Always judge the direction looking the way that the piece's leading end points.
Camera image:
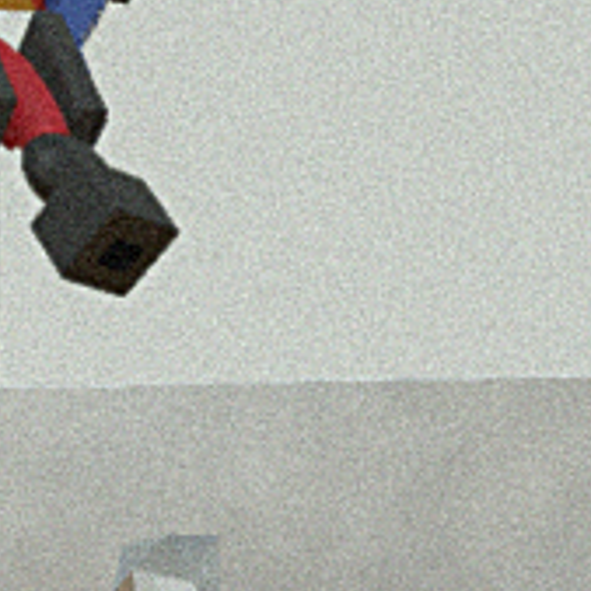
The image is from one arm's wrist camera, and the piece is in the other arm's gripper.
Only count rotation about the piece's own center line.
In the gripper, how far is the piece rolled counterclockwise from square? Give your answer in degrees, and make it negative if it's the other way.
16.0
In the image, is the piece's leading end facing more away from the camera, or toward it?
toward
